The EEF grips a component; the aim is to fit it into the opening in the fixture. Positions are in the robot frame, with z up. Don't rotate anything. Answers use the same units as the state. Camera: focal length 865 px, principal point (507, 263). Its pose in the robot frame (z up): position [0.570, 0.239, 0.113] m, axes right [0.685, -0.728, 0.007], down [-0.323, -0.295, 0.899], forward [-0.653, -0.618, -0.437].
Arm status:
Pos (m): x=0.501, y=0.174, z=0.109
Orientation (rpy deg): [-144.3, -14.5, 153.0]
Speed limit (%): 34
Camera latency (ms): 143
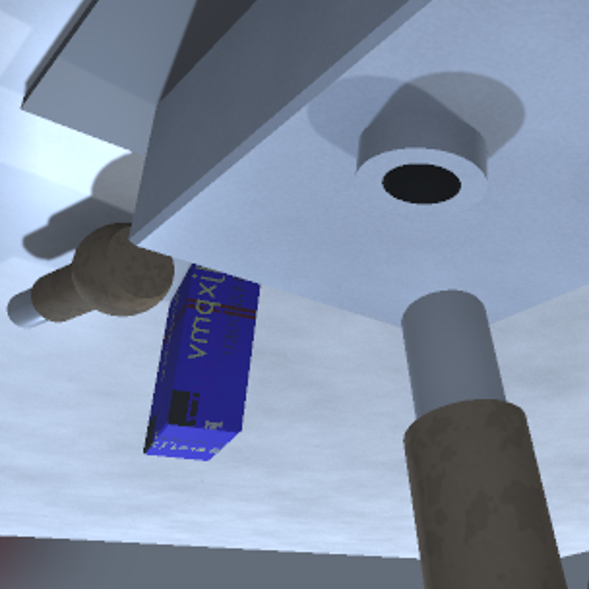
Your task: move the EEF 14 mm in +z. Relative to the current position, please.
x=0.000, y=0.000, z=0.014
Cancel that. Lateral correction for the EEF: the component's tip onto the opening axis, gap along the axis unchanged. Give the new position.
x=0.487, y=0.168, z=0.109
